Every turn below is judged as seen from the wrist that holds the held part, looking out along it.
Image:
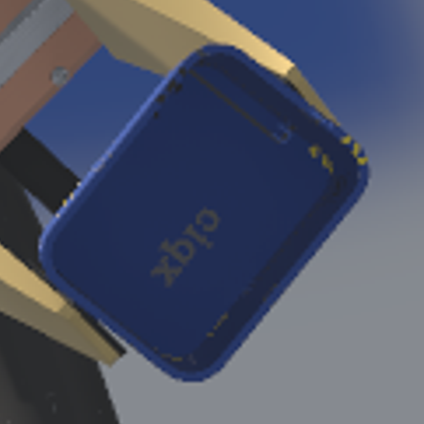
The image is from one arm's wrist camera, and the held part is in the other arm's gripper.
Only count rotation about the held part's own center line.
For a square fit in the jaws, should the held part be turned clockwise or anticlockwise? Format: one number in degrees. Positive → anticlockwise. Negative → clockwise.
6
